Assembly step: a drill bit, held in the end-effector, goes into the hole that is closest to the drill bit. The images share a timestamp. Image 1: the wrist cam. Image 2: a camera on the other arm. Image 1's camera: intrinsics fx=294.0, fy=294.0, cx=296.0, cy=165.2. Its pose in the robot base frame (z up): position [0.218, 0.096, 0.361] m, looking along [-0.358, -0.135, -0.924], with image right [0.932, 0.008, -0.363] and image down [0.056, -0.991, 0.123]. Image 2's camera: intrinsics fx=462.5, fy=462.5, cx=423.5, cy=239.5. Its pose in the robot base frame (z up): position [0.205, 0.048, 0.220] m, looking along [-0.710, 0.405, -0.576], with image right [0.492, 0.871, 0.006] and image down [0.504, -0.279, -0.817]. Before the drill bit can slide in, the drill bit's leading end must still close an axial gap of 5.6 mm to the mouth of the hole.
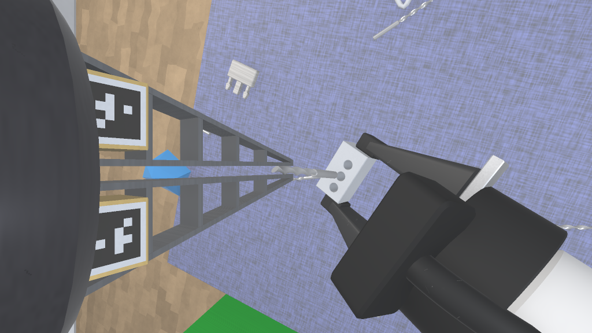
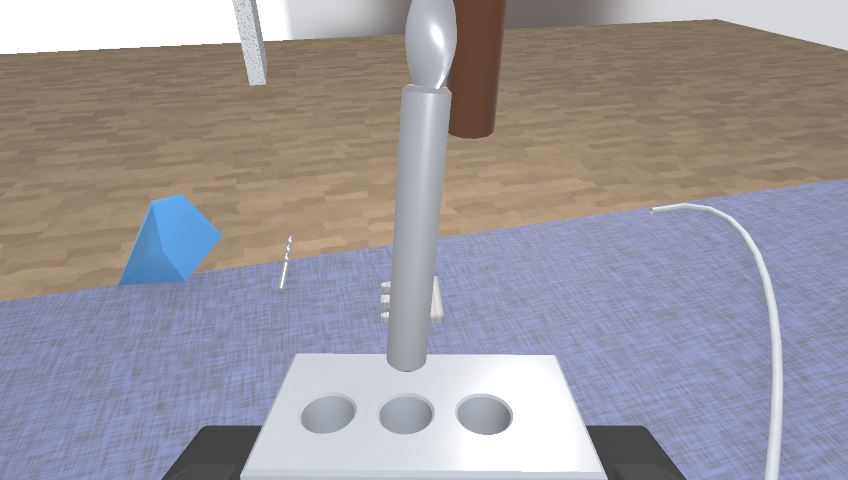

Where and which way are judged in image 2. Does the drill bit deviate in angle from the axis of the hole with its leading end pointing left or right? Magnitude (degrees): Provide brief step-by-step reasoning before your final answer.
Leading end at [406, 361]
30 mm back along its center line: [426, 91]
If it were straight, that would be at [400, 90]
The difference has a component of 26.0 px right
At about 10.88 px/mm, that's 26.0 / 10.88 = 2.4 mm
Its rear end leans asin(2.4 / 30) = 5° that way, so its leading end points left
=> left, 5 degrees
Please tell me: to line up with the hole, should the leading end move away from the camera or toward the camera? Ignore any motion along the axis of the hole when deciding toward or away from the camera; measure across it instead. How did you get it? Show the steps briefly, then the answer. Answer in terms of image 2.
Image 2: leading end at [406, 361], hole at [405, 412]
Image 1: leading end at [334, 174], hole at [340, 176]
Let g be the gap along the axis, d the offset away from image 2's camera, and s the offset to the right in image 2
s ≈ 0.2 mm
In image 2 it looks 5.5 mm out along the axis: 0.74 g + 0.67 d = 5.5
In image 1 it looks -1.3 mm across the axis (down is positive): -0.58 d - 0.81 s = -1.3
Solving: g = 5.7 mm, d = 2.0 mm
=> toward
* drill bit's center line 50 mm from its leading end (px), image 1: [295, 171]
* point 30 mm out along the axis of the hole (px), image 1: [318, 178]
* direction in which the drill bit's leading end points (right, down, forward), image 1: [0.51, 0.07, 0.86]
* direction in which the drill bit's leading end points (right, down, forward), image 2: [-0.08, 0.93, 0.37]
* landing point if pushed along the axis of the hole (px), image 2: [406, 400]
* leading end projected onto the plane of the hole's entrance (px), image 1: [338, 174]
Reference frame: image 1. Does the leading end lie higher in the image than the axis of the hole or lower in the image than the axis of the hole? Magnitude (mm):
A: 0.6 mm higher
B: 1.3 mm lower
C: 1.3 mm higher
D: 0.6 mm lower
C
